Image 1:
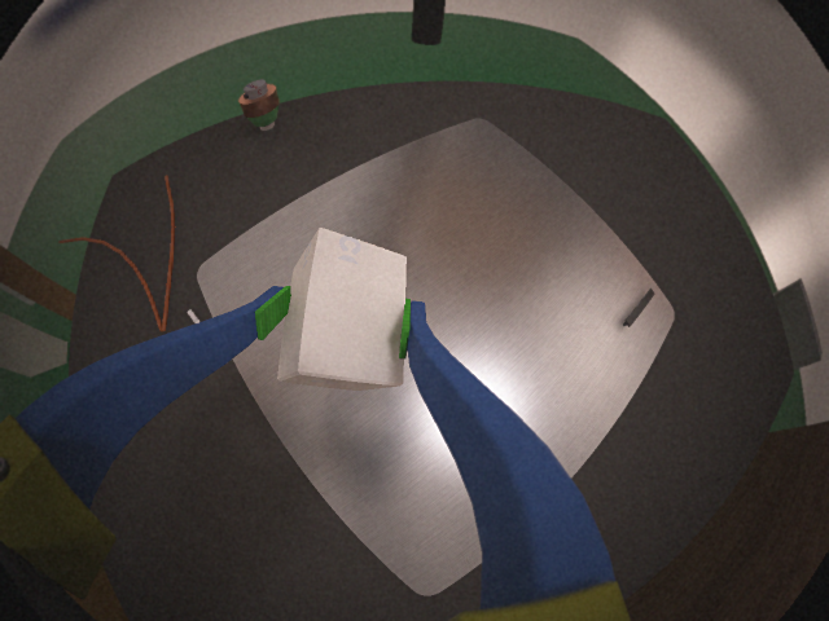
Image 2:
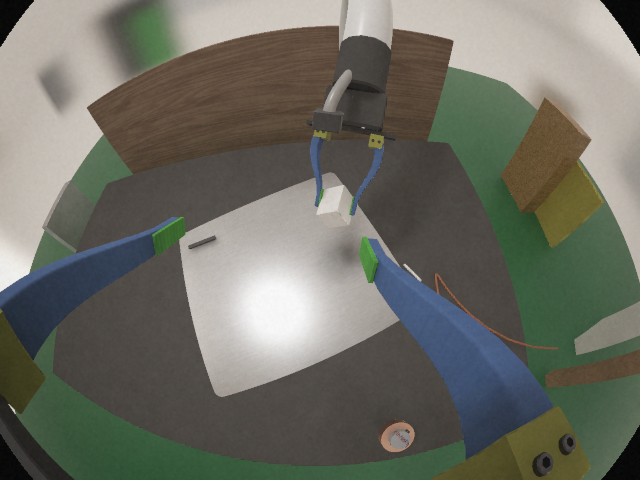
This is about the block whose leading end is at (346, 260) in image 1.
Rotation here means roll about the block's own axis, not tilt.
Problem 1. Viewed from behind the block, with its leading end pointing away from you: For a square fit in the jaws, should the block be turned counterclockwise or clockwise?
counterclockwise
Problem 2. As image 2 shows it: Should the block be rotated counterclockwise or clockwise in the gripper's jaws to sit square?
clockwise
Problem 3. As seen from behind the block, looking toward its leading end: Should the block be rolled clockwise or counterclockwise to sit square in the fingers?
counterclockwise
